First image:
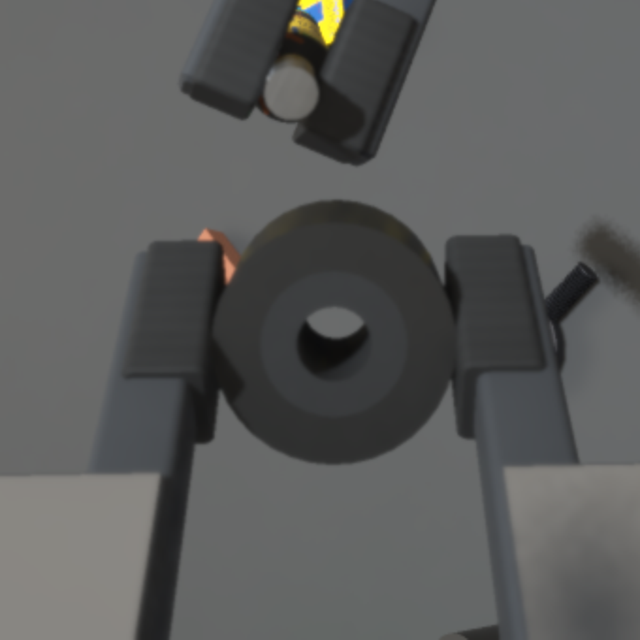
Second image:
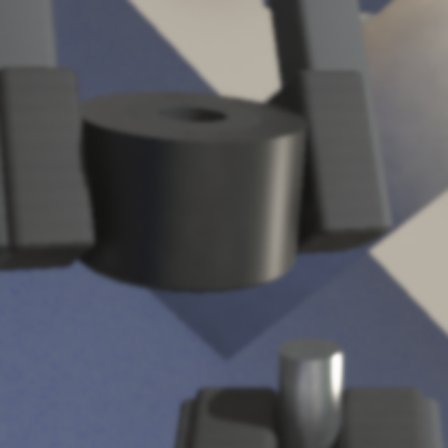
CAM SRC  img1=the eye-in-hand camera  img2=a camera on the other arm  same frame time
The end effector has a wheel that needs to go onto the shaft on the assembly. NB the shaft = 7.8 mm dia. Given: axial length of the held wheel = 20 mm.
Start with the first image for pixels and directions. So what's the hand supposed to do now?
Swing the wheel's back end 3° right and 3° down in the image, pivoting on its leading end. Move the wheel 6.3 mm left and 30.5 mm up in the image. Then slide it straight on.
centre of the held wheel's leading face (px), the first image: (336, 305)
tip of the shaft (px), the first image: (291, 93)
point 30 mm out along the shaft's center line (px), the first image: (291, 122)
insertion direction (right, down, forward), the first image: [-0.06, -0.10, 0.99]
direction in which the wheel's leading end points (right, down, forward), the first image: [0.00, -0.04, 1.00]
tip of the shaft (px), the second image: (310, 349)
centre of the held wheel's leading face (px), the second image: (184, 256)
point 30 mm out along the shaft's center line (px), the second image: (313, 103)
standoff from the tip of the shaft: 4.0 mm
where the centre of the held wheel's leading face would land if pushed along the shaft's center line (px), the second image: (184, 283)
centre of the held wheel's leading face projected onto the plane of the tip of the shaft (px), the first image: (335, 297)

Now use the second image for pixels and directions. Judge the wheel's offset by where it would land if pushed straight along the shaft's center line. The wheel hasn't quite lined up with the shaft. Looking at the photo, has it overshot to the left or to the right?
It has overshot to the left.

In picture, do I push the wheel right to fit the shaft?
Yes
